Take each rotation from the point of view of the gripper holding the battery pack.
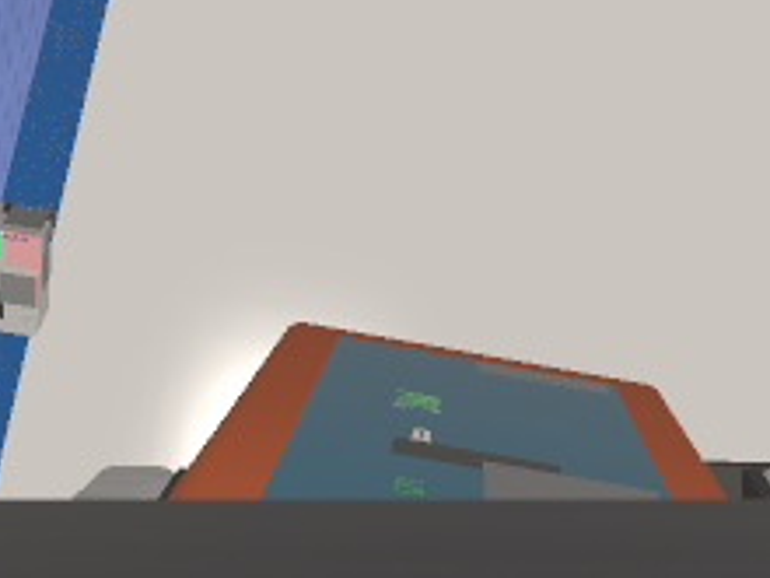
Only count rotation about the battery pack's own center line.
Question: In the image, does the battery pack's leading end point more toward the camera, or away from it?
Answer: Away

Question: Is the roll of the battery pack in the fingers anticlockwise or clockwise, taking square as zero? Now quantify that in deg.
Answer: 10 degrees clockwise
